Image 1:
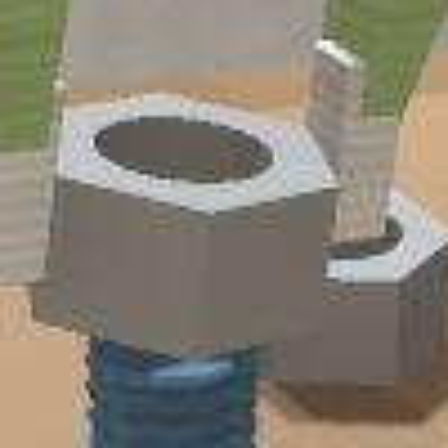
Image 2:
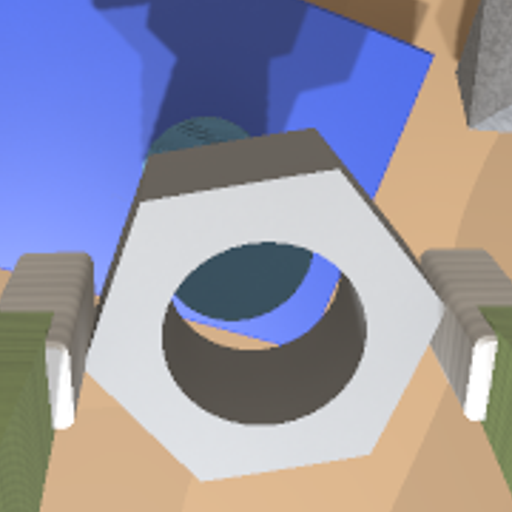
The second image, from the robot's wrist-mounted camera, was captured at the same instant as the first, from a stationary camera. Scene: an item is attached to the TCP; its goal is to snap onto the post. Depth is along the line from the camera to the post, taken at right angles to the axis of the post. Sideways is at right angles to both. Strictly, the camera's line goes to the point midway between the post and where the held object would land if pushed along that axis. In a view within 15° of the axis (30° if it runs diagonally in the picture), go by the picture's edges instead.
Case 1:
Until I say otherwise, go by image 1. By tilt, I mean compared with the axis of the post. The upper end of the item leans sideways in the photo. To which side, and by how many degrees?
Right, 6°
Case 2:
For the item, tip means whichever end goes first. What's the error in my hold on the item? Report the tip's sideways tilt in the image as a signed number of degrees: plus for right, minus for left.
-6°
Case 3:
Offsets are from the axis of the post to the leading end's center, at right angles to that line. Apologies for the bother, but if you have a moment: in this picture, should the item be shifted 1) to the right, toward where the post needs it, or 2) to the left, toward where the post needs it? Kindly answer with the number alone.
1
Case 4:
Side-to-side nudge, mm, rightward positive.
1.0 mm
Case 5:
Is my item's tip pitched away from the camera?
No.
